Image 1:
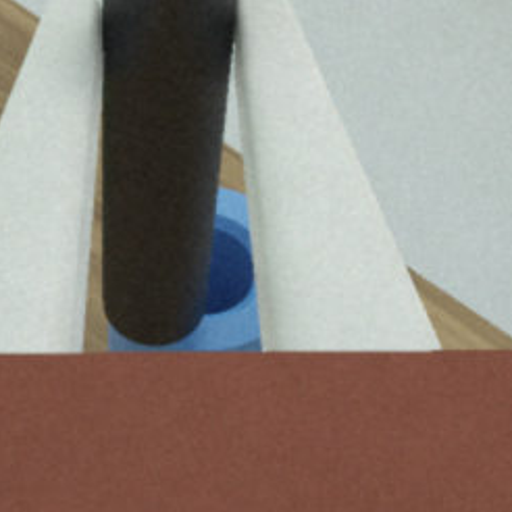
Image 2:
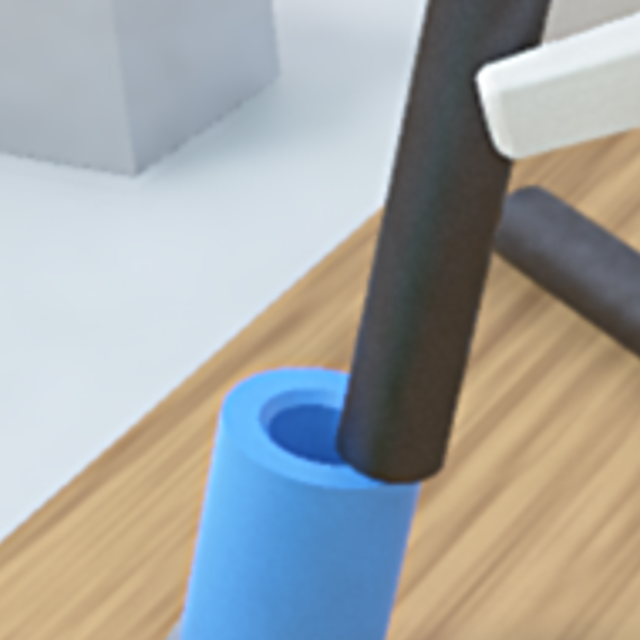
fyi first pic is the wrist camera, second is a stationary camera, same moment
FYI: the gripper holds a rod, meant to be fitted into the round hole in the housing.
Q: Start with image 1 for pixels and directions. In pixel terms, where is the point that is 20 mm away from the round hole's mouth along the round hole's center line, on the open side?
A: (211, 183)
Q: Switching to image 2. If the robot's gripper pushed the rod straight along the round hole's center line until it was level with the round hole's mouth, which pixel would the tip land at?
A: (388, 458)
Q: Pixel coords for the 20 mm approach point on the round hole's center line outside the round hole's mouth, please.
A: (352, 297)
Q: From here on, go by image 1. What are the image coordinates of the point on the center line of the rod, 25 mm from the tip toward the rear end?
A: (159, 202)
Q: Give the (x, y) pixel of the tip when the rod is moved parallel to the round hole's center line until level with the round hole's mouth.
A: (154, 304)
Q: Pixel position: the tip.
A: (154, 303)
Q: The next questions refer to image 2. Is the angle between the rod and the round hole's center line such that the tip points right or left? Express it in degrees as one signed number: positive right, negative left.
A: 0
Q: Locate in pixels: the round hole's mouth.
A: (326, 426)
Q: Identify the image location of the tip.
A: (388, 457)
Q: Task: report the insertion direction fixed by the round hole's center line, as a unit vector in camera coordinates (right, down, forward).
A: [-0.19, 0.81, 0.55]
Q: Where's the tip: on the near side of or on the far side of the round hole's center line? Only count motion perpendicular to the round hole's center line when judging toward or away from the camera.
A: near side
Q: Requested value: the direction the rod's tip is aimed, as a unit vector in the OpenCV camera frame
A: [-0.19, 0.81, 0.55]
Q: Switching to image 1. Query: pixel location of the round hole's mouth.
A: (204, 264)
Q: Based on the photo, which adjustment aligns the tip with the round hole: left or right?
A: right
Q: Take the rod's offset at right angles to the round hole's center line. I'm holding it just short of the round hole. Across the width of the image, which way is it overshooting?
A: To the left.
